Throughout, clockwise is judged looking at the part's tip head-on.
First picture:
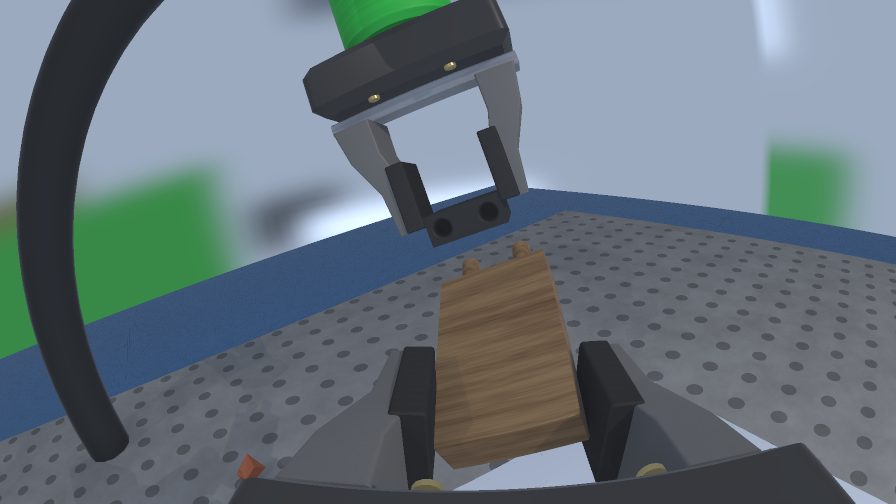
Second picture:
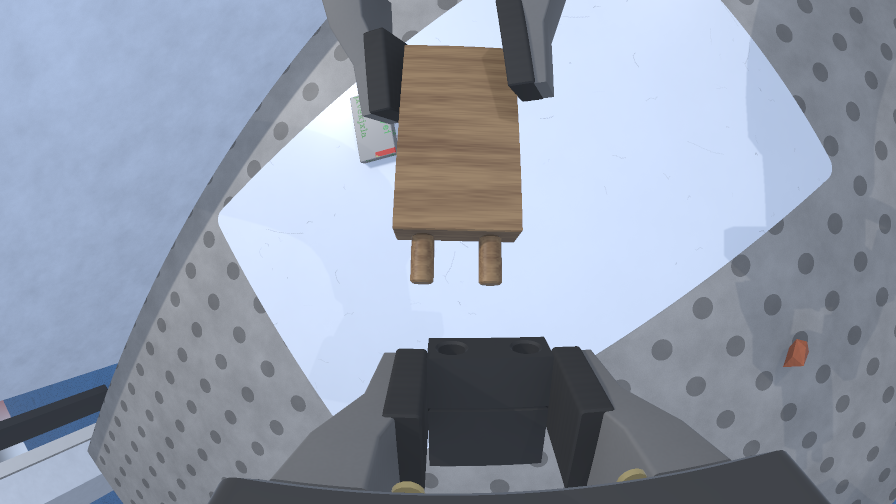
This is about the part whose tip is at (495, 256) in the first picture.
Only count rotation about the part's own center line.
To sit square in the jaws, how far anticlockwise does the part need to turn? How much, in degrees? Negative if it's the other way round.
22
